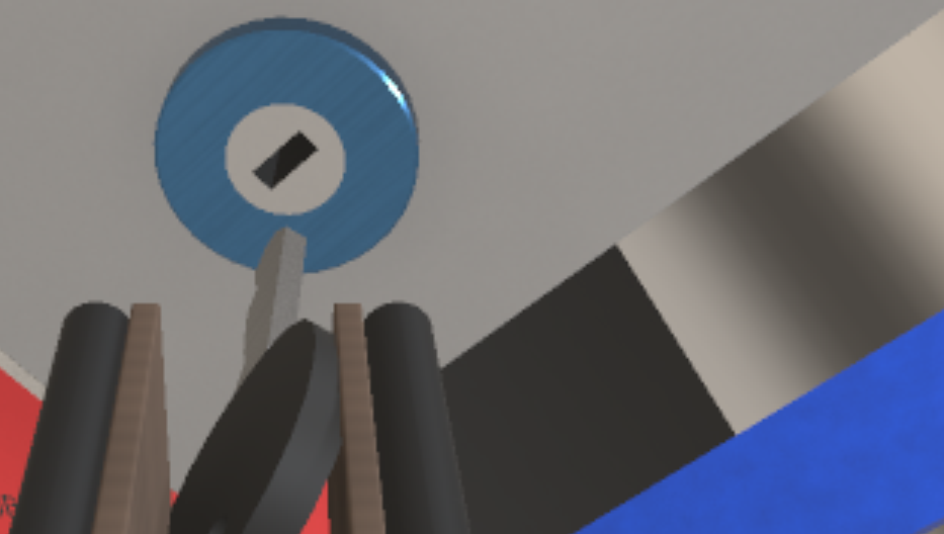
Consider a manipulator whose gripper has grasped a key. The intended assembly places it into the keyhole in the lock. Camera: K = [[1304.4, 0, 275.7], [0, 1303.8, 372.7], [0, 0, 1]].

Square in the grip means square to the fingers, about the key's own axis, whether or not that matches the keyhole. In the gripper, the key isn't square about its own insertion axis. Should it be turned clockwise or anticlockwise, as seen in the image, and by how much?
anticlockwise, 31°
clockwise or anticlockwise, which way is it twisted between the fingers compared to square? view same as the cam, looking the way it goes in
clockwise
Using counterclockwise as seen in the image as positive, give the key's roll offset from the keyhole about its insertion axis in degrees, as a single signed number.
15
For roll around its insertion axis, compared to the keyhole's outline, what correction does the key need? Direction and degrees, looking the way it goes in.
Clockwise 15°
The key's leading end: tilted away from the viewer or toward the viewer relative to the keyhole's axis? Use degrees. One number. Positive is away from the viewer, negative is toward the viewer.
4
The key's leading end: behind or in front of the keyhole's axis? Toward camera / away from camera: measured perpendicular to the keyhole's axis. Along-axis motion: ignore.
behind
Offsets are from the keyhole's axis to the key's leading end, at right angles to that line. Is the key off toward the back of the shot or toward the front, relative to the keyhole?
Toward the back
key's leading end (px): (281, 244)
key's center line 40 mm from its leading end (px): (246, 473)
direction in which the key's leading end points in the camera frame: [0.07, -0.51, 0.86]
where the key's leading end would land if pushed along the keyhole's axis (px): (288, 205)
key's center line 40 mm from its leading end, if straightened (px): (233, 498)
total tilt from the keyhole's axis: 4°
